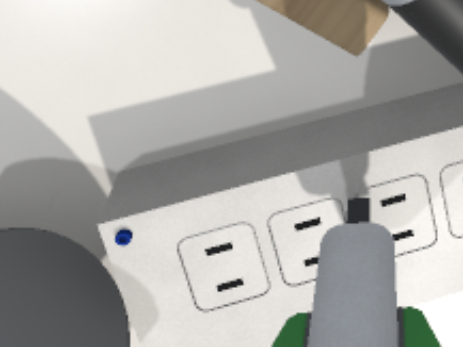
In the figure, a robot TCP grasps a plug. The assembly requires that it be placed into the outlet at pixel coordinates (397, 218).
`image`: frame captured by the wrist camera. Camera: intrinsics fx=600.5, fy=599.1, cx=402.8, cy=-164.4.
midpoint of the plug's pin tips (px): (359, 220)
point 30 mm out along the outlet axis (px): (415, 320)
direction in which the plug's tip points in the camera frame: [-0.04, -0.09, 1.00]
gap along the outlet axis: 1.3 mm
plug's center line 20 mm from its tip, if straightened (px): (367, 286)
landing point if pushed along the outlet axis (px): (359, 217)
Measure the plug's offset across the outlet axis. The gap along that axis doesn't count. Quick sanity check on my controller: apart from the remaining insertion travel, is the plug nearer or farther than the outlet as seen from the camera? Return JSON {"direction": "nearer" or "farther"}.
{"direction": "nearer"}
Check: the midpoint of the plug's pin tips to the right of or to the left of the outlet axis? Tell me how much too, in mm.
10.5 mm left
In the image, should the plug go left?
No
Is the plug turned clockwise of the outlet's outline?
Yes.
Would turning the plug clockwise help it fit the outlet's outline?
No.
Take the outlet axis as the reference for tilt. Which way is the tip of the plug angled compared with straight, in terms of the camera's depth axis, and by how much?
Away from the camera, 8°
